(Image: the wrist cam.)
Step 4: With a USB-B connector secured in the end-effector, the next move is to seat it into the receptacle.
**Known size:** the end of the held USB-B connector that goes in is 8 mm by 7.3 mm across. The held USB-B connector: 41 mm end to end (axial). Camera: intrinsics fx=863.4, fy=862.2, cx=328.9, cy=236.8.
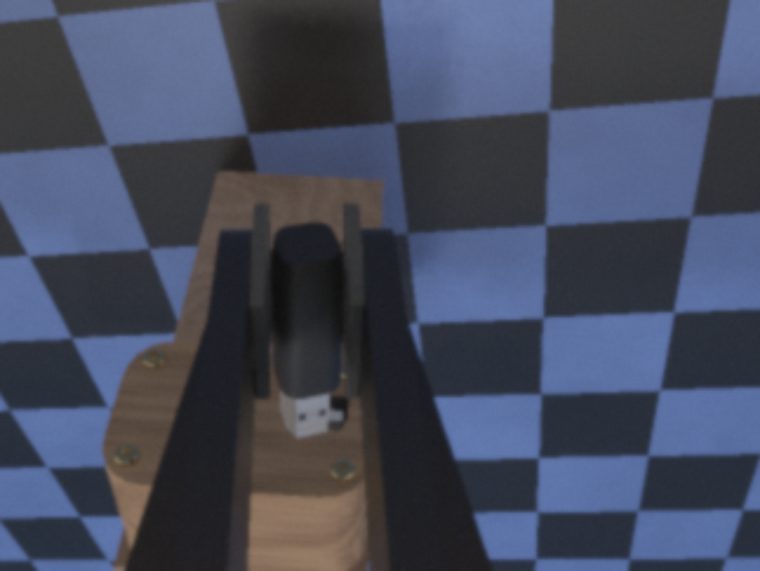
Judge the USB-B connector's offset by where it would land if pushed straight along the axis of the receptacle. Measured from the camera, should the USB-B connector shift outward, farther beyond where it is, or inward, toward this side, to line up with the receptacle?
Outward
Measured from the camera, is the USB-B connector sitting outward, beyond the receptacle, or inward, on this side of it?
Inward
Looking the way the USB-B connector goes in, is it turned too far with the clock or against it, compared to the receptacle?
Against it
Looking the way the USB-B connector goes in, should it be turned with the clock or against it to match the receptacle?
With it
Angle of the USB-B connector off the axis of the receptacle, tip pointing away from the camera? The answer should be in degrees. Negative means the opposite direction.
-4
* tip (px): [306, 420]
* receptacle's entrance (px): [325, 412]
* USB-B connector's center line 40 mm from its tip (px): [307, 249]
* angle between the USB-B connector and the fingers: 94°
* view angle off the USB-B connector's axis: 39°
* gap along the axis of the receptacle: 8 mm
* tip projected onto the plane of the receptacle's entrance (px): [306, 443]
